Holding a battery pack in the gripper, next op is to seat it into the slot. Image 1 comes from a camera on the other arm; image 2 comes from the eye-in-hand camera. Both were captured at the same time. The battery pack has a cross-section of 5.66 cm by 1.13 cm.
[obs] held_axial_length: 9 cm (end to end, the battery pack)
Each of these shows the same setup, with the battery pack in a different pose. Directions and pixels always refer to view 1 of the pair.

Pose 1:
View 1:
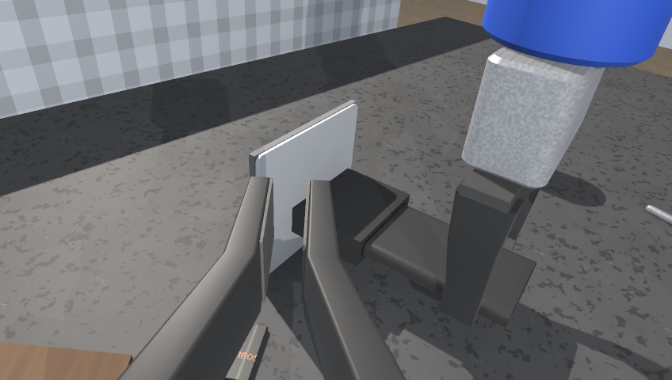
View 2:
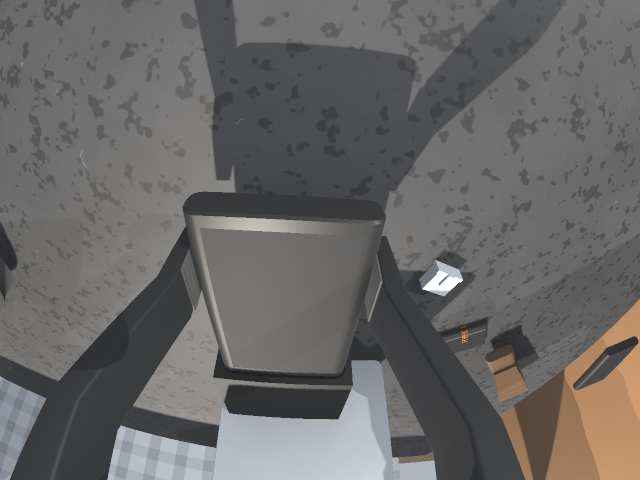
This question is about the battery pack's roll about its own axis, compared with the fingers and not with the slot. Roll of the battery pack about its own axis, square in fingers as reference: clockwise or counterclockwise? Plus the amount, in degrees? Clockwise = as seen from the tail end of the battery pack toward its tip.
0.0 deg
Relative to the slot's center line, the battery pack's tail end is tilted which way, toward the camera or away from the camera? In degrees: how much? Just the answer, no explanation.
0.0 deg
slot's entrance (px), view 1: [385, 228]
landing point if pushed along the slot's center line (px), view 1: [385, 228]

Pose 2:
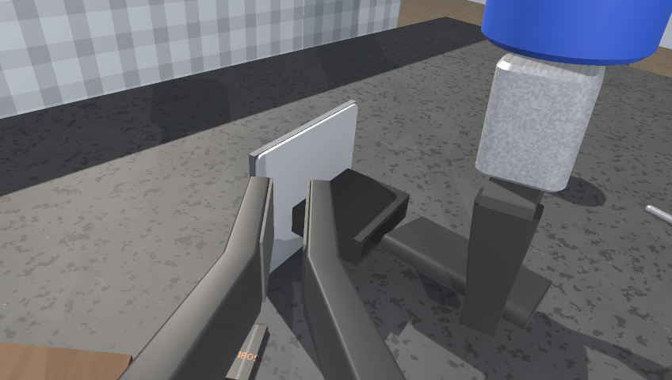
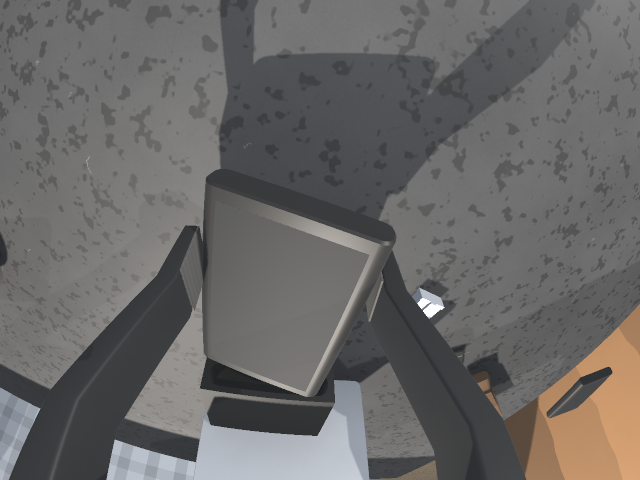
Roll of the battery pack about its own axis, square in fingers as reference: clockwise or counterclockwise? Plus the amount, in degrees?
15.0 deg clockwise
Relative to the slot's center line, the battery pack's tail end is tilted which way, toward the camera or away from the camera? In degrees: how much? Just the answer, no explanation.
3.3 deg toward
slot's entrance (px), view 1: [385, 228]
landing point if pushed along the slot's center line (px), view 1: [388, 224]
